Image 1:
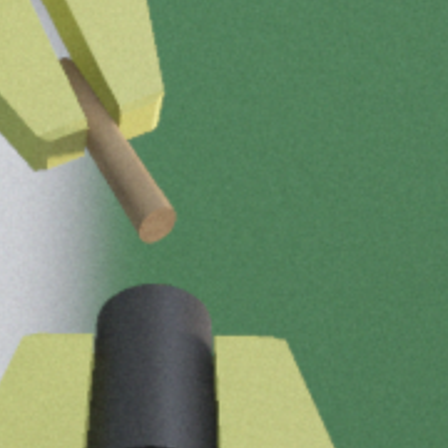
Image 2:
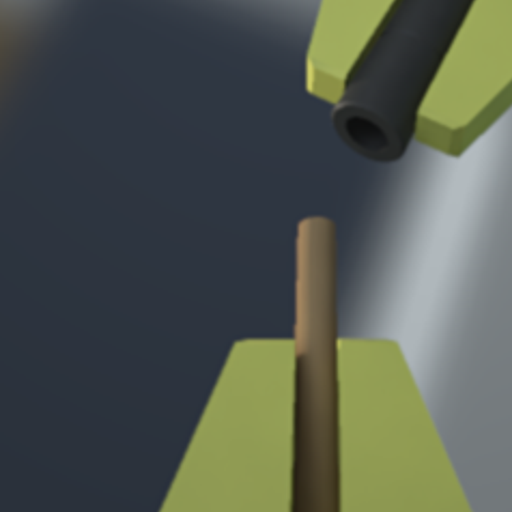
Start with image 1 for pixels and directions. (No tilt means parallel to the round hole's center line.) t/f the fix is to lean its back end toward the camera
true
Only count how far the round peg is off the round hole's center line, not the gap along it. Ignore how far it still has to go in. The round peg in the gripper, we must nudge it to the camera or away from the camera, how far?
To the camera, 2.8 mm.
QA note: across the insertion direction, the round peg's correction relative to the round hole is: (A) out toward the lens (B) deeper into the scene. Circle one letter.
A
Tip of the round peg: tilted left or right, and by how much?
Right by 29°
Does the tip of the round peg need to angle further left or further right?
Further left
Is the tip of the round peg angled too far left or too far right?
Too far right
